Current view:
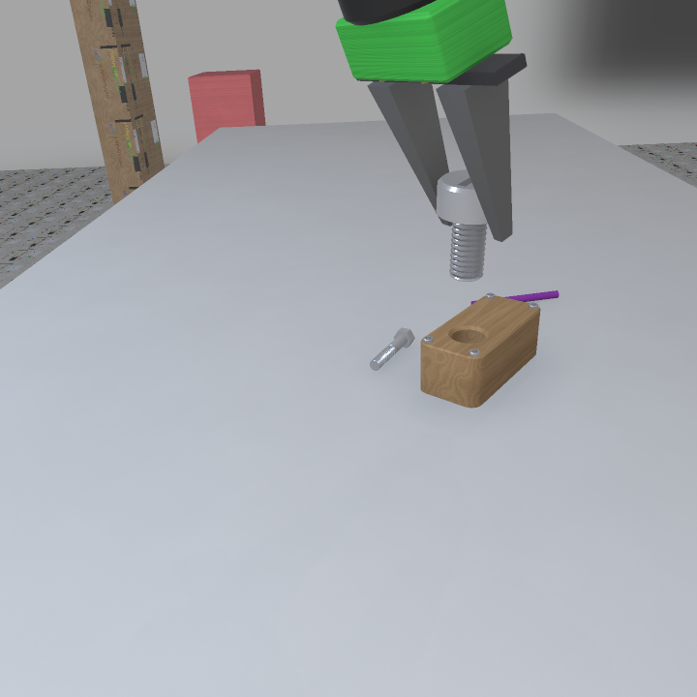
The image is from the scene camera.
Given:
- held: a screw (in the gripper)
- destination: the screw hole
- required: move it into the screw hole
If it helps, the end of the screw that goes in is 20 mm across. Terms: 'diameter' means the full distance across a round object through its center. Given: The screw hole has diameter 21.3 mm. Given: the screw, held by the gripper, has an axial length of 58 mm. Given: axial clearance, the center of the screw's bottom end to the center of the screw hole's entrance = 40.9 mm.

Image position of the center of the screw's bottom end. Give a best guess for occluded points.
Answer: (466, 274)
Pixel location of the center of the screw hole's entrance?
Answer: (468, 334)
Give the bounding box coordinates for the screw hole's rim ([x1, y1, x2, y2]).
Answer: [451, 326, 485, 341]
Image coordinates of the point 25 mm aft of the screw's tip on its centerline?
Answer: (468, 235)
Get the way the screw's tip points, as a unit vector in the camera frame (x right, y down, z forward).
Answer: [0.03, 0.84, 0.54]
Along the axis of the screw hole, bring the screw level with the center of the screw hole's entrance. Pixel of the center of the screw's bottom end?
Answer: (463, 336)
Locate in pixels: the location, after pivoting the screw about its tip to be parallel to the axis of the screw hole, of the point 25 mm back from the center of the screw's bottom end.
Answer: (467, 233)
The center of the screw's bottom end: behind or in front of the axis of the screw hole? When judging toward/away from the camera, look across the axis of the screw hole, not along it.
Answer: in front
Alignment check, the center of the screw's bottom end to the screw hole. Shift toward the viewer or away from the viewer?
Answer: away
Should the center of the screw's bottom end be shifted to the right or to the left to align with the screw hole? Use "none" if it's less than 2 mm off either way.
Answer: right
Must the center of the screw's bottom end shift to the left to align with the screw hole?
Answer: no
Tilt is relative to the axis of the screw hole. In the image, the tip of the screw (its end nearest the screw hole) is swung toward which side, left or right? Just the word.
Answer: left
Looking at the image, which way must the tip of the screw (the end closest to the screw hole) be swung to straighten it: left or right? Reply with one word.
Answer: right
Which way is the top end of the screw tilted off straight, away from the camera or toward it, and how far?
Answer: Toward the camera, 5 degrees
